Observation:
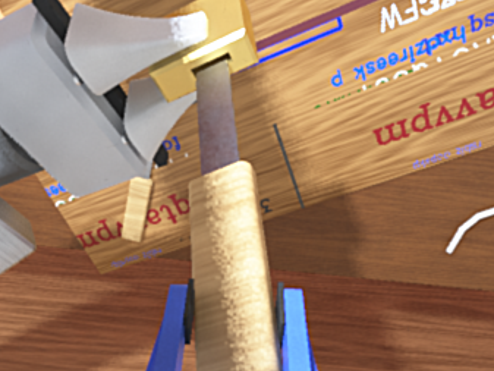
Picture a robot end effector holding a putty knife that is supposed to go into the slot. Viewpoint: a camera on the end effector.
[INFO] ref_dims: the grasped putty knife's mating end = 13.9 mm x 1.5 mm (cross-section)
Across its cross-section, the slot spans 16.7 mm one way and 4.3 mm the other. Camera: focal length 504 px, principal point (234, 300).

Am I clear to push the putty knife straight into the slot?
Yes. It's lined up and straight, so guide it straight in.
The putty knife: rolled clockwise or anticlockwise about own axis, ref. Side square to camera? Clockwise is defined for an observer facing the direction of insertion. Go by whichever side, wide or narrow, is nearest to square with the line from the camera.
anticlockwise
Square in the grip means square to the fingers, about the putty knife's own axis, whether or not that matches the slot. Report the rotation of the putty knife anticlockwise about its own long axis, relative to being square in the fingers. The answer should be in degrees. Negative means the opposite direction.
24.8
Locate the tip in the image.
(211, 67)
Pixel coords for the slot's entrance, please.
(211, 65)
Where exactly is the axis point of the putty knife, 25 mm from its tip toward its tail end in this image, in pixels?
(215, 107)
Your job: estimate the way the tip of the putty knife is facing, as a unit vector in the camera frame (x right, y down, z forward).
[-0.08, -0.84, 0.53]
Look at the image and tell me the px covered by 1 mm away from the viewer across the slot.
2.3
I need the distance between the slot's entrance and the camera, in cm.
22.1 cm
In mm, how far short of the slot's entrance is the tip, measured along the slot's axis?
1.6 mm
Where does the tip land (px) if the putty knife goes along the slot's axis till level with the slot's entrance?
(211, 64)
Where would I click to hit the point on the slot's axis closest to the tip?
(211, 67)
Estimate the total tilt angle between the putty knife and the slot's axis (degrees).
0.2°
